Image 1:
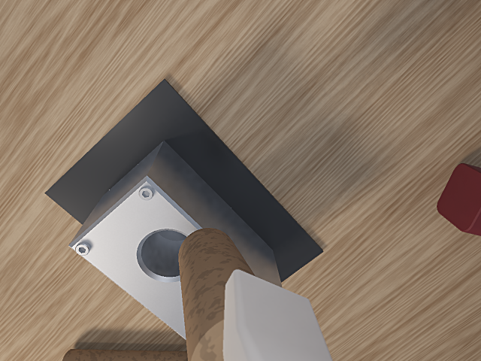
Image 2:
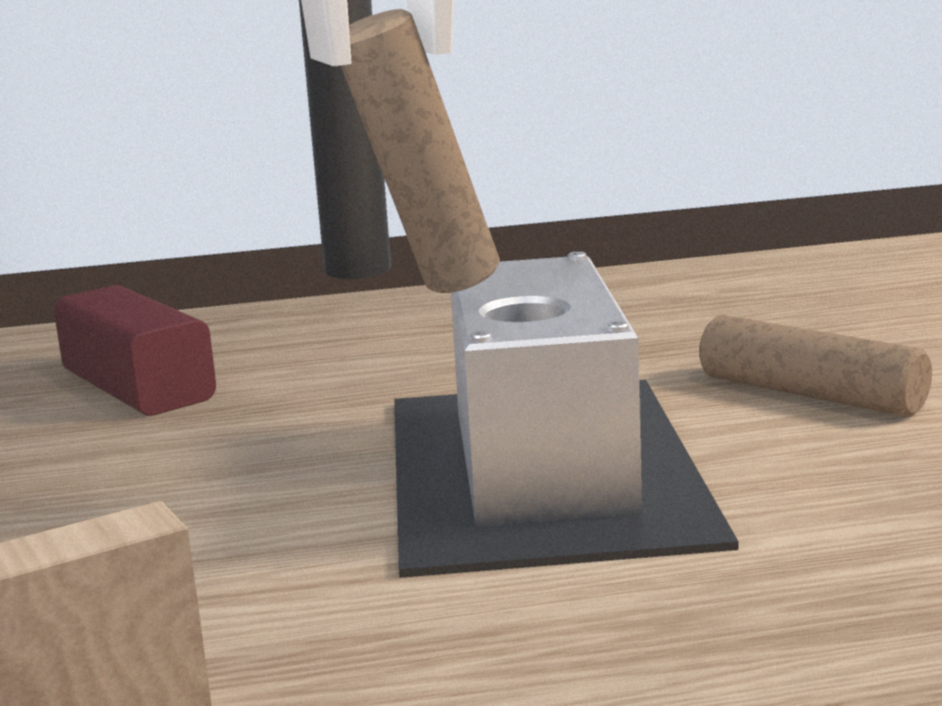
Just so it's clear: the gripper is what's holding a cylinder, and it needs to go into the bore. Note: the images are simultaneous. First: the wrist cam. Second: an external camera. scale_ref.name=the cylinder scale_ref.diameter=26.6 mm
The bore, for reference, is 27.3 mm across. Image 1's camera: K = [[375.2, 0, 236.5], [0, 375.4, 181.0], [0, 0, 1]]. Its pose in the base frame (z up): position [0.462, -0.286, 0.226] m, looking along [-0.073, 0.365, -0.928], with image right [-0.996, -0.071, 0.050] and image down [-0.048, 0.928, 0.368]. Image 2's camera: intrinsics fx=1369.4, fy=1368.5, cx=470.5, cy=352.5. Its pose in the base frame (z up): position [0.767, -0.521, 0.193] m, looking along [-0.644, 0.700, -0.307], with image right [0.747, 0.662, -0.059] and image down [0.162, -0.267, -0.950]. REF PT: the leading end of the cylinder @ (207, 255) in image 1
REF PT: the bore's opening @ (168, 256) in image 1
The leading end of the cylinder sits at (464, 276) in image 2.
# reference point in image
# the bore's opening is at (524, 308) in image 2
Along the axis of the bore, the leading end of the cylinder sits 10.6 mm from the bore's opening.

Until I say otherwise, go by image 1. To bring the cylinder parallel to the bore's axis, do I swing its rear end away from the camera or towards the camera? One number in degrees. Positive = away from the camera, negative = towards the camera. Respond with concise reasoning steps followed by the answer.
Leading end at (207, 255)
50 mm back along its center line: (222, 299)
If it were straight, that would be at (203, 335)
The difference has a component of 33.6 px towards the camera
At about 2.38 px/mm, that's 33.6 / 2.38 = 14.1 mm
Its rear end leans asin(14.1 / 50) = 16° that way, so its leading end points away from the camera
Final answer: +16
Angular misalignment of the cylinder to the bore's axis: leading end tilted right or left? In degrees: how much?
Left, 5°
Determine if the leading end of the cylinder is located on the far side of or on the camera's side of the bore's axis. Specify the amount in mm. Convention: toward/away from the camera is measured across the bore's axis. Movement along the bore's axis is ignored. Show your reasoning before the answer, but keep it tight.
Image 1: leading end at (207, 255), bore at (168, 256)
Image 2: leading end at (464, 276), bore at (524, 308)
Let g be the gap along the axis, d the offset away from image 1's camera, and s the offset to the right in image 1
s ≈ 18.3 mm
In image 1 it looks -3.8 mm out along the axis: 0.55 g + 0.83 d - 0.07 s = -3.8
In image 2 it looks 11.9 mm out along the axis: 0.96 g + 0.2 d + 0.2 s = 11.9
Solving: g = 10.7 mm, d = -10.1 mm
Final answer: Camera's side, 10.1 mm
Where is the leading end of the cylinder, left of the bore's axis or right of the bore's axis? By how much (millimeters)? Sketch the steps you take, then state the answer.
Leading end at (207, 255), bore at (168, 256)
Gap along the axis ≈ 10.6 mm
Pushed straight in, it lands at (207, 243)
Its miss has a component of 37.3 px right
Scale that way ≈ 2.04 px/mm
Offset = 37.3 / 2.04 = 18.3 mm
Final answer: Right, 18.3 mm
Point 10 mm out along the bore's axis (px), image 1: (165, 268)
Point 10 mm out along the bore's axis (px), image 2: (523, 280)
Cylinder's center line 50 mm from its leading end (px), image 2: (414, 141)
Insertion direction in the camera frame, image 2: [0.06, 0.95, 0.31]
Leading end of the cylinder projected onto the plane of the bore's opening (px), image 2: (466, 306)
